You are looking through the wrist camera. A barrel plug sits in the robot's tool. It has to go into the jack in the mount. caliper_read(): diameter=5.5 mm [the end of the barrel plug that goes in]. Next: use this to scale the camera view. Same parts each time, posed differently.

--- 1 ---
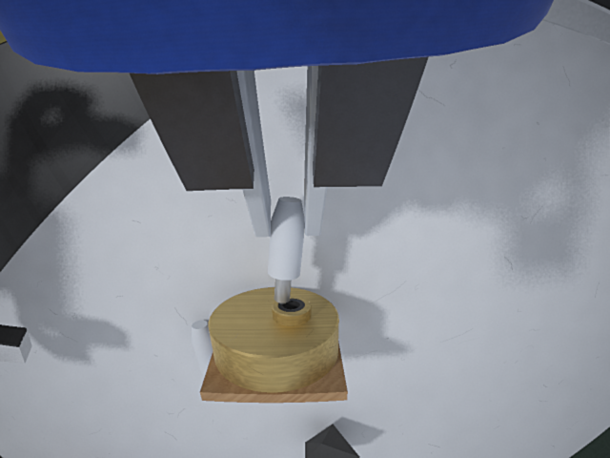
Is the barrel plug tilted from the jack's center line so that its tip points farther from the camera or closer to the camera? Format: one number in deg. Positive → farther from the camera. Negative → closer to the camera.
+1
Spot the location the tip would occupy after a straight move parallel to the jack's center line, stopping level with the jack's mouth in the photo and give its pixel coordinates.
[281, 303]
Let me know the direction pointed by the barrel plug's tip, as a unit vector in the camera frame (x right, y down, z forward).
[-0.09, 0.95, 0.30]

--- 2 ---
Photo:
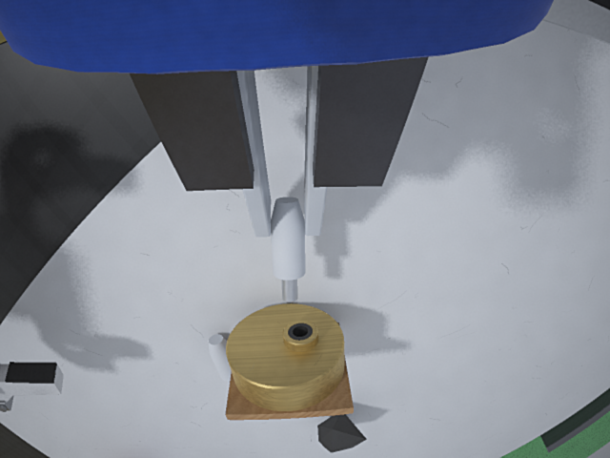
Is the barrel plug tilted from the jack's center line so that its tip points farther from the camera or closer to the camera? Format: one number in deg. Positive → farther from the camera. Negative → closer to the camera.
-7
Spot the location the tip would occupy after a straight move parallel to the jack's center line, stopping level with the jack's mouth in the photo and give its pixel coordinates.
[294, 331]
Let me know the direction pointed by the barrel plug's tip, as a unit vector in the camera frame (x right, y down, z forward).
[0.01, 0.94, 0.34]

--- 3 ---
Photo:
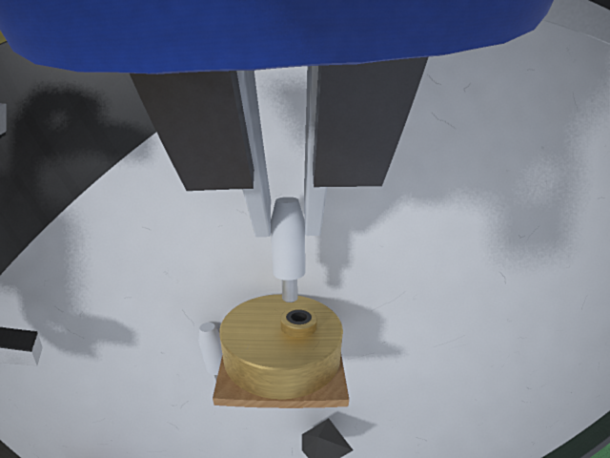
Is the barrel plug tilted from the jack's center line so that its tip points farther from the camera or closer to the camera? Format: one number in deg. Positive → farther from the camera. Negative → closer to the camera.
-1
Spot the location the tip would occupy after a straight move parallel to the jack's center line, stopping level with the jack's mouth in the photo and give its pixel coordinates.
[290, 319]
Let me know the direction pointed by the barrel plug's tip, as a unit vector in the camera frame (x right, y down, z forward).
[0.01, 0.94, 0.34]

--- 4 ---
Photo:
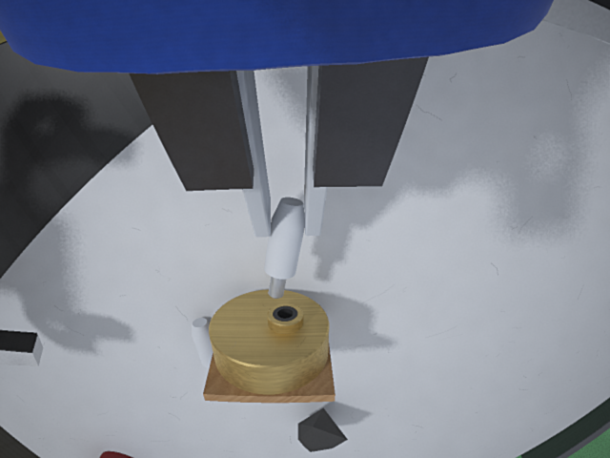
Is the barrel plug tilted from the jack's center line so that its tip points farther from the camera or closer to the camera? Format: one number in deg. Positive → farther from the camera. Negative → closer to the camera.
+1
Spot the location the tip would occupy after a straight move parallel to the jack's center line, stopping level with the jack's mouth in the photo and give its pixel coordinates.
[276, 315]
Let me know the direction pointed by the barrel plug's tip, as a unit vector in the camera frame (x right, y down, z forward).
[-0.17, 0.90, 0.41]

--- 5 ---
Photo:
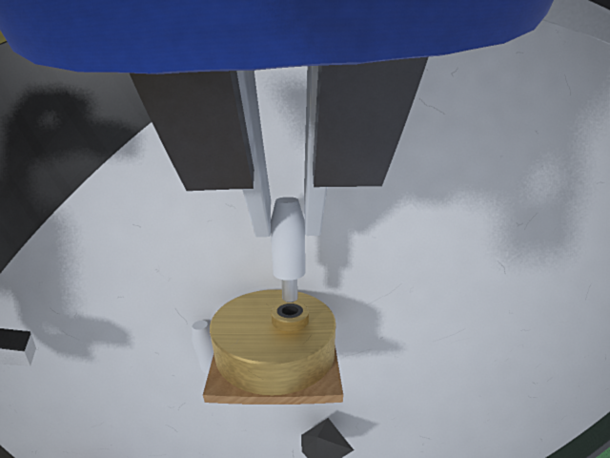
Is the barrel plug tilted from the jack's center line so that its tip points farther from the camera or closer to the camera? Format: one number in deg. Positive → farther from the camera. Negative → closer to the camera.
0
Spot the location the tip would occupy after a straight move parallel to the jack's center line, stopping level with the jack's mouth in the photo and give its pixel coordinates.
[290, 310]
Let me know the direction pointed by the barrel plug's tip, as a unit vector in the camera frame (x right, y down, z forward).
[0.01, 0.94, 0.34]

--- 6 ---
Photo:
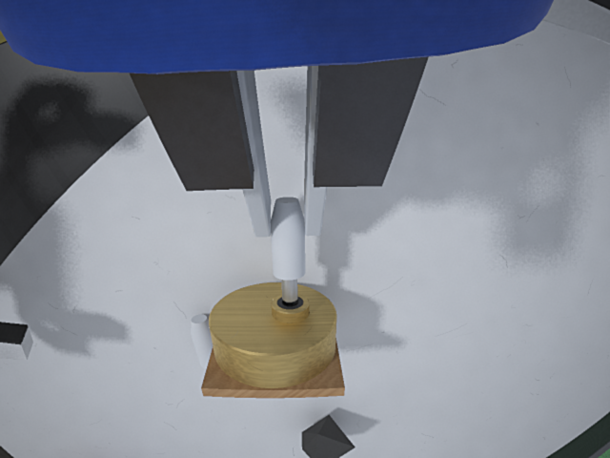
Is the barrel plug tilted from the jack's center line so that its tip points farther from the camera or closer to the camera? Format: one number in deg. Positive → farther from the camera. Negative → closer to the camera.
0
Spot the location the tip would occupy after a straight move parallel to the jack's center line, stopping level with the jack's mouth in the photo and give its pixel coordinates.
[290, 302]
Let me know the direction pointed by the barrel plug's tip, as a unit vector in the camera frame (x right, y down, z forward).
[0.01, 0.94, 0.34]

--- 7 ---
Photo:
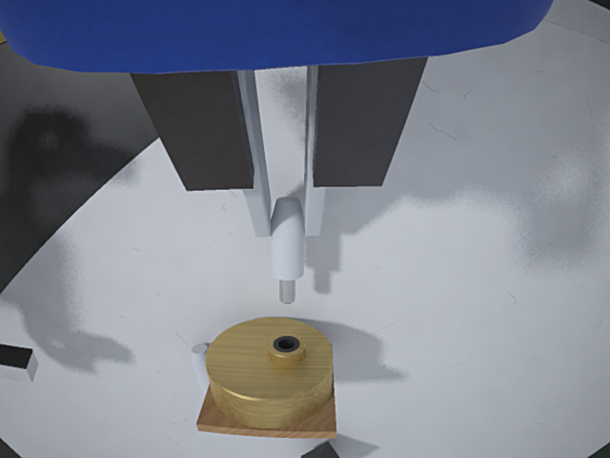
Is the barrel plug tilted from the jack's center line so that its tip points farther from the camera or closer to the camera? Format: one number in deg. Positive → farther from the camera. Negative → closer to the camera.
-2
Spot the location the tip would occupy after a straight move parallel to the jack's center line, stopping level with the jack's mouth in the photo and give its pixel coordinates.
[288, 331]
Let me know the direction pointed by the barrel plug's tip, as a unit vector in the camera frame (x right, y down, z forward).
[-0.02, 0.95, 0.30]
